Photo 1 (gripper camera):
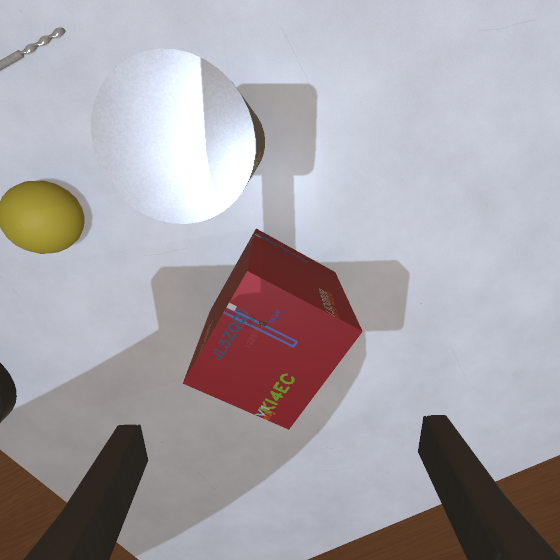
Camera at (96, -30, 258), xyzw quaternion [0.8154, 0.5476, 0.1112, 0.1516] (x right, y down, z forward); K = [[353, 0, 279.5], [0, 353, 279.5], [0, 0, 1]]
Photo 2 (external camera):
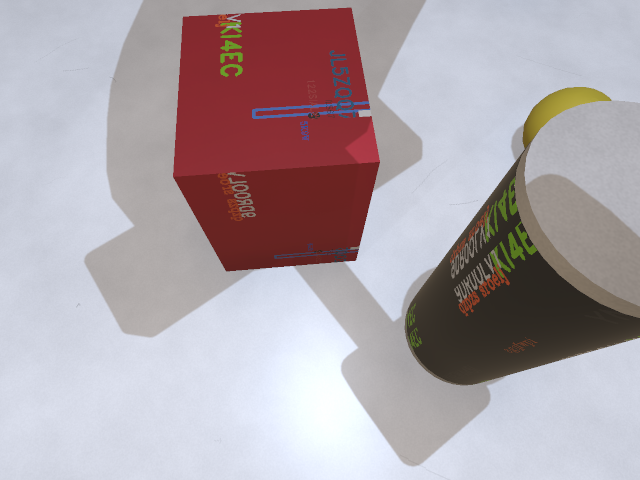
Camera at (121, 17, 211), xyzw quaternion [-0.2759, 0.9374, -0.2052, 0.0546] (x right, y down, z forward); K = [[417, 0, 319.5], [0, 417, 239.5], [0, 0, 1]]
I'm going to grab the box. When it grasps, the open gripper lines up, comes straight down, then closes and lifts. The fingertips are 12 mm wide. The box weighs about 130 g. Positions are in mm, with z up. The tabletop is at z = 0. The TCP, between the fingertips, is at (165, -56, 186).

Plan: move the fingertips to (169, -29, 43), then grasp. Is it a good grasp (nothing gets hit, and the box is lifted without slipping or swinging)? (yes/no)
no

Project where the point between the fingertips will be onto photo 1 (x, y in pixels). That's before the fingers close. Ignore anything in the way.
(318, 253)
